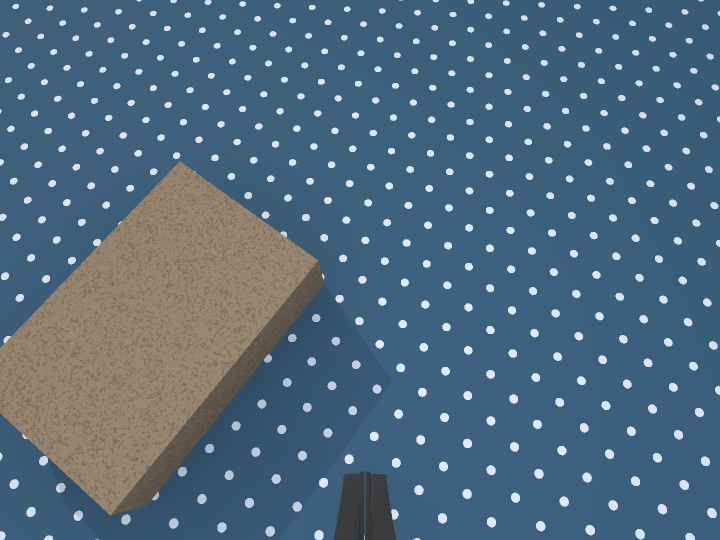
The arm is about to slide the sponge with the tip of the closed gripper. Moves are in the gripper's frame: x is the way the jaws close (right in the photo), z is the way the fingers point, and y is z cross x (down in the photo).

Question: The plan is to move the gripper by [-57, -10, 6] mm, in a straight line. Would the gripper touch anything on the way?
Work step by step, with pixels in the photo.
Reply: Path of the gripper's tip: [364, 484] to [174, 440]
Height above the table: 17 mm to 17 mm
After 49 mm, a finger hits the sponge at [179, 437].
Answer: Yes
